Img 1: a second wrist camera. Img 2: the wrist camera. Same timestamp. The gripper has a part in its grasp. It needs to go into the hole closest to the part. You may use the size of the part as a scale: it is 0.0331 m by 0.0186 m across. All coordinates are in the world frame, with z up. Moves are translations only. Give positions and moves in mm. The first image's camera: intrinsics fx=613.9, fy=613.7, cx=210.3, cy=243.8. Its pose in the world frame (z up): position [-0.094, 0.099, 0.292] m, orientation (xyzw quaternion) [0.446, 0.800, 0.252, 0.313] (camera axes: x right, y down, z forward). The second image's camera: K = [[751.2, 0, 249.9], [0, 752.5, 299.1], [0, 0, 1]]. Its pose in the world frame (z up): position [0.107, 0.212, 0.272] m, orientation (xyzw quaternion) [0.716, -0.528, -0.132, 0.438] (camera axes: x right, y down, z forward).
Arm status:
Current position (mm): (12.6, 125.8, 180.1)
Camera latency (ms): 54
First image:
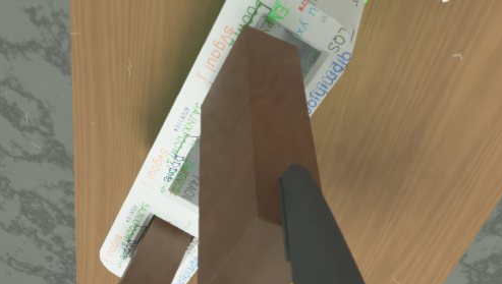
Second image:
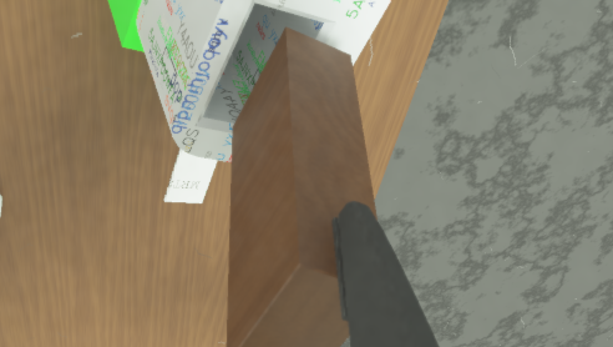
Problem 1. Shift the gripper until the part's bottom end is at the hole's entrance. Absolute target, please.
(12.9, 132.3, 175.5)

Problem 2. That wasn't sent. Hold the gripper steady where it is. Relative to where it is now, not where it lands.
(0.0, 0.0, 0.0)
